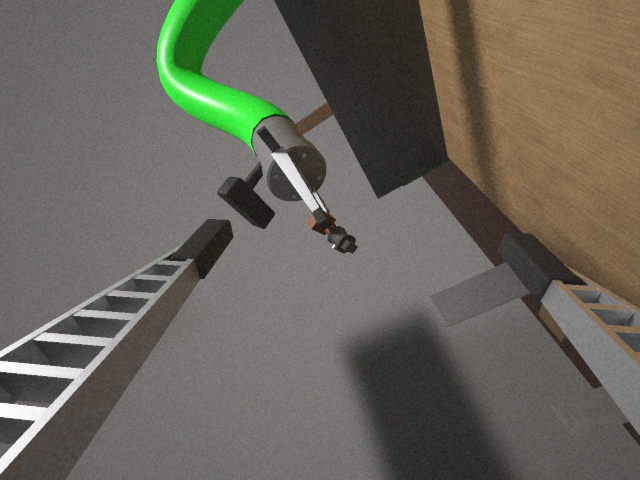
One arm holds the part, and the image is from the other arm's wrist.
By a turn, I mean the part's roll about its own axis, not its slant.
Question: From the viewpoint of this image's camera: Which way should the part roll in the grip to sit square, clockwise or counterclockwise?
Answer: clockwise

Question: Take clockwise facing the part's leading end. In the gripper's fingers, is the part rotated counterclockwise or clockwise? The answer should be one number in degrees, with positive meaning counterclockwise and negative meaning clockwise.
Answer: 15

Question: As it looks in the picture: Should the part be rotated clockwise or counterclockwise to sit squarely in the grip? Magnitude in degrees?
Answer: 15 degrees clockwise
